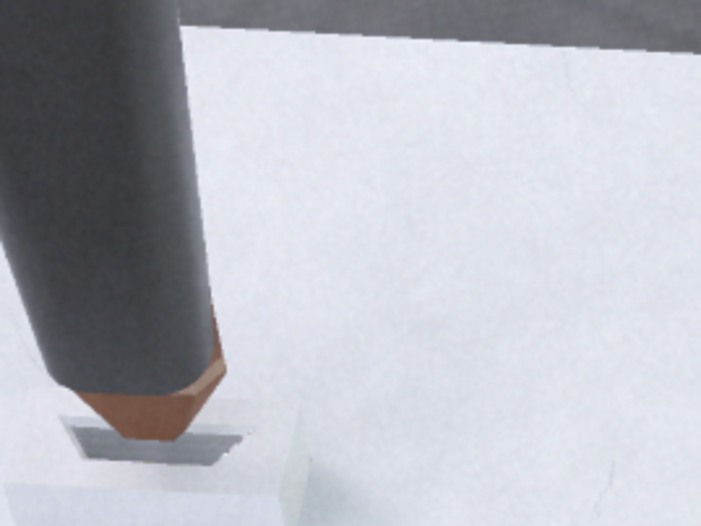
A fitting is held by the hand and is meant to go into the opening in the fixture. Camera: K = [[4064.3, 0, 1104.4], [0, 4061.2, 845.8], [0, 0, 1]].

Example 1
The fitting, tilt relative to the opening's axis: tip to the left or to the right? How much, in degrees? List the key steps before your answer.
Tip at (150, 434)
20 mm back along its center line: (79, 127)
If it were straight, that would be at (79, 127)
The difference has a component of 0.0 px to the left
At about 23.21 px/mm, that's 0.0 / 23.21 = 0.0 mm
Its tail end leans asin(0.0 / 20) = 0° that way
Final answer: 0°
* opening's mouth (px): (152, 441)
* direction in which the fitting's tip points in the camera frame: [-0.03, 0.59, 0.80]

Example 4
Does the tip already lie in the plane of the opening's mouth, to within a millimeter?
yes
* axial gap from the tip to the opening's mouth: 0.5 mm
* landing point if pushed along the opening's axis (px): (152, 441)
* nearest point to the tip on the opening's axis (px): (150, 434)
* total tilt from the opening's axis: 0°
